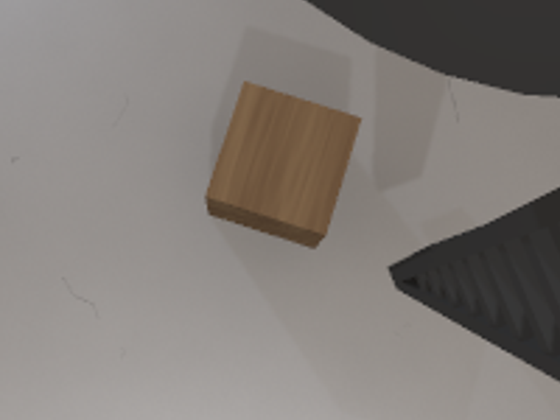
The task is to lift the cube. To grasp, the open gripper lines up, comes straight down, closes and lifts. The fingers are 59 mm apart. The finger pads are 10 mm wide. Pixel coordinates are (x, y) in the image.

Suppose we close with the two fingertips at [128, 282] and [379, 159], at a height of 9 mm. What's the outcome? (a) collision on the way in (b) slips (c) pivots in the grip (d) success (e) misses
b
